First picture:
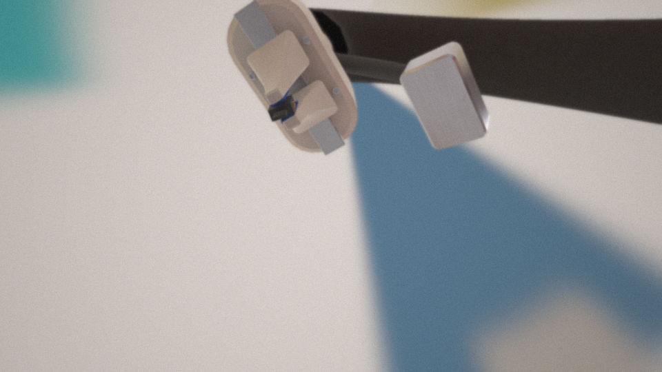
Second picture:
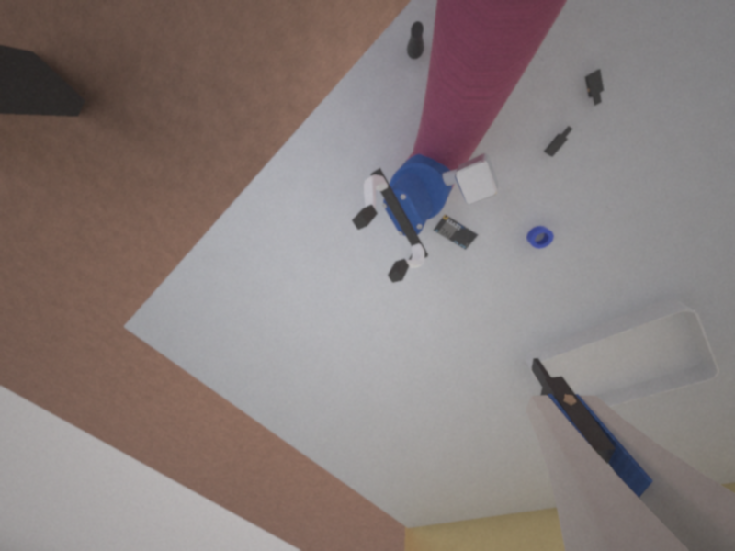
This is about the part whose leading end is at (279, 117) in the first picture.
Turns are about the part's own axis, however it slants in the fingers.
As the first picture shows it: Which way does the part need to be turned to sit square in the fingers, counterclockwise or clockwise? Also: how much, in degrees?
counterclockwise, 11°
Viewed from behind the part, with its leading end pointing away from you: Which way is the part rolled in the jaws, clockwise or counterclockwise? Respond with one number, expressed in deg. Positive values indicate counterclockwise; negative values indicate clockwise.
11
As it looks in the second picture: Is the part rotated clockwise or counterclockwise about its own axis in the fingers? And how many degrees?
counterclockwise, 11°
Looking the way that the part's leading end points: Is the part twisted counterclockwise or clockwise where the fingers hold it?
counterclockwise
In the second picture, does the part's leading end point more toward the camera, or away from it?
away
